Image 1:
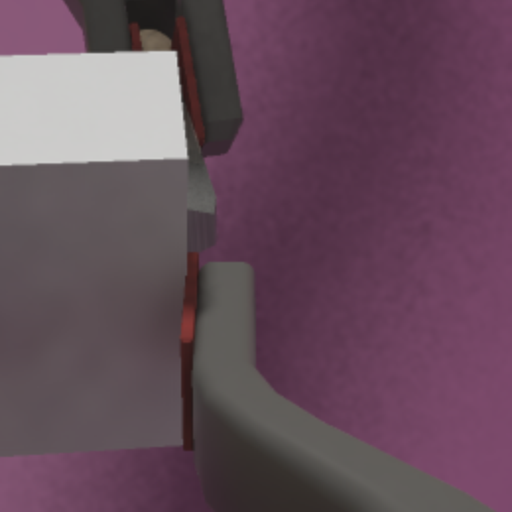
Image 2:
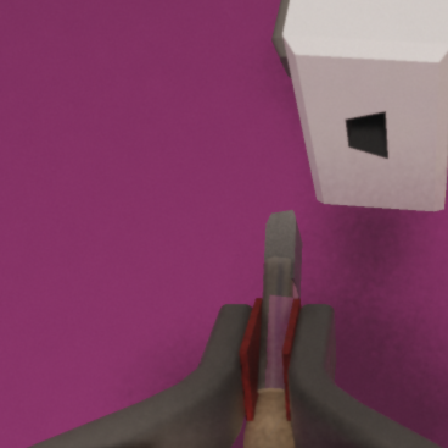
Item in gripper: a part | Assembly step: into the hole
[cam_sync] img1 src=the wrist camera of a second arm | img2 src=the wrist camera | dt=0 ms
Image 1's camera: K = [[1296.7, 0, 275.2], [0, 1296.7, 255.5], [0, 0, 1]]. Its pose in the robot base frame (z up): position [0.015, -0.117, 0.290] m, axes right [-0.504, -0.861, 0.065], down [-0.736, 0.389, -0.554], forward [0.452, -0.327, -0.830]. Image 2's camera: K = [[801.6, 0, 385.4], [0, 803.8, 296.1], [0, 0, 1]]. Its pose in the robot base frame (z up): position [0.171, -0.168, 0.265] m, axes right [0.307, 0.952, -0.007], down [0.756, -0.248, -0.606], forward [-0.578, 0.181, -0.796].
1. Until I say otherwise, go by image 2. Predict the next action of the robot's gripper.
Swing the part's rear end 7° to the left and 7° toward the viewer, pivoting on its leading end. Roll it 2° anticlockwise, as seen from its rear end. Shift the part 10 mm to the right and 15 mm toward the viewer. Then guide it straight in.
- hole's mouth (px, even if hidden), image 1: (73, 188)
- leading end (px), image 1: (199, 231)
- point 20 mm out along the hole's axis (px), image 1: (72, 64)
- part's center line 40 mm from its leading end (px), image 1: (146, 57)
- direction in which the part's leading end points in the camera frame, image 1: [0.22, 0.59, -0.77]
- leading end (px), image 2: (284, 218)
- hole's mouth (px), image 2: (367, 134)
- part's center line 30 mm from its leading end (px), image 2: (275, 412)
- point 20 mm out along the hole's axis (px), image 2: (349, 258)
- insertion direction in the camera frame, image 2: [0.11, -0.90, 0.43]
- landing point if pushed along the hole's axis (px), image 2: (291, 181)
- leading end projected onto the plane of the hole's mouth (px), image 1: (204, 277)

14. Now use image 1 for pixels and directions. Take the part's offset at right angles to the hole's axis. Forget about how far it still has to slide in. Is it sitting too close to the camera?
No

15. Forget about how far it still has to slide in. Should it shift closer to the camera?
Yes

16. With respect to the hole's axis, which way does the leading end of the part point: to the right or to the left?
right

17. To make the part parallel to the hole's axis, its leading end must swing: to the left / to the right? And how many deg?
left, 6°

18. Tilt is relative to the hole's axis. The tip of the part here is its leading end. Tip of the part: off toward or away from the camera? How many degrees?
Toward, 8°

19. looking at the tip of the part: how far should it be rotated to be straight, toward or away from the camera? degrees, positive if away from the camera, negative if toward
+8°
